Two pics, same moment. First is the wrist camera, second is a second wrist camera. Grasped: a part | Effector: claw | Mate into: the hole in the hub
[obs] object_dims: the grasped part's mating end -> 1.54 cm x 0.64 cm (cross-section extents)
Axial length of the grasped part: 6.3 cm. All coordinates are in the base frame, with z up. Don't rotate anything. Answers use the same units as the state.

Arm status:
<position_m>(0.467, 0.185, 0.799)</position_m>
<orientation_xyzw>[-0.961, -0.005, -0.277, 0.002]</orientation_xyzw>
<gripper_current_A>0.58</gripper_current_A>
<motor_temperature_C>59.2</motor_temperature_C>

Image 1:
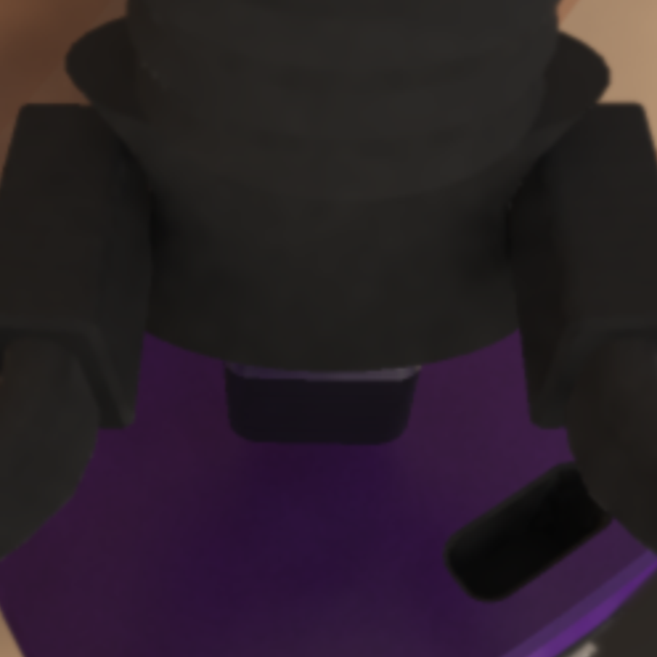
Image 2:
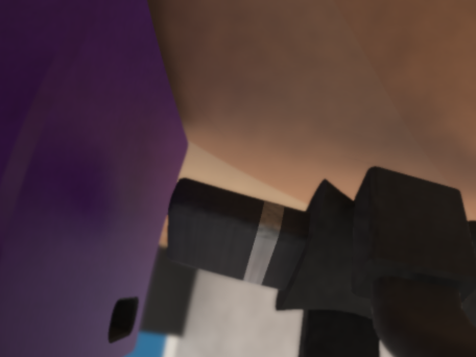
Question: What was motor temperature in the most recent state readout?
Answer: 59.2 C
